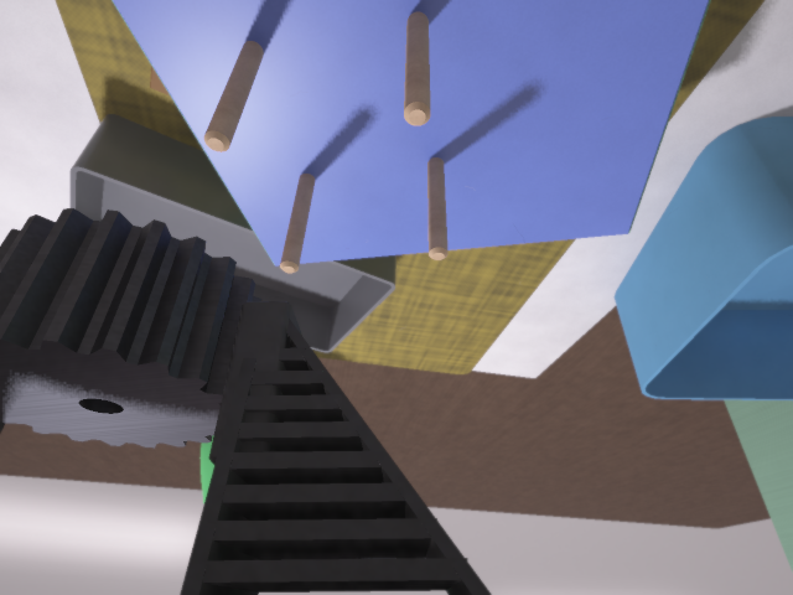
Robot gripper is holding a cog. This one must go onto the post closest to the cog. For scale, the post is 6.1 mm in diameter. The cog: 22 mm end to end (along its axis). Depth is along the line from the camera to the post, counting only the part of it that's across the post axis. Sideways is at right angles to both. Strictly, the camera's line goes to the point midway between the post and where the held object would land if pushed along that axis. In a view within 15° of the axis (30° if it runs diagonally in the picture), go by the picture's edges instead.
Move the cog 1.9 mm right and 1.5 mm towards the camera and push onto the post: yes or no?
Yes. It's already straight, so go ahead.
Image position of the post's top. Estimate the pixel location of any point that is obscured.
(215, 144)
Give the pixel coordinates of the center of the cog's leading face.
(144, 292)
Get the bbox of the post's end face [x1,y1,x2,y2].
[207, 138, 223, 151]
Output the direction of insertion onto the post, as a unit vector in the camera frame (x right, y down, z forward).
[0.03, -0.82, 0.57]
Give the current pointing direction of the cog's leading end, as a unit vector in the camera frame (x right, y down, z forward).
[-0.01, -0.82, 0.57]
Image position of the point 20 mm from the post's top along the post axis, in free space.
(192, 203)
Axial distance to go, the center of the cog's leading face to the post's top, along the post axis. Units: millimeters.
43.7 mm
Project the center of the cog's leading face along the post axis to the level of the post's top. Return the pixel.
(206, 145)
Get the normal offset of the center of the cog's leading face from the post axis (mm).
2.4 mm
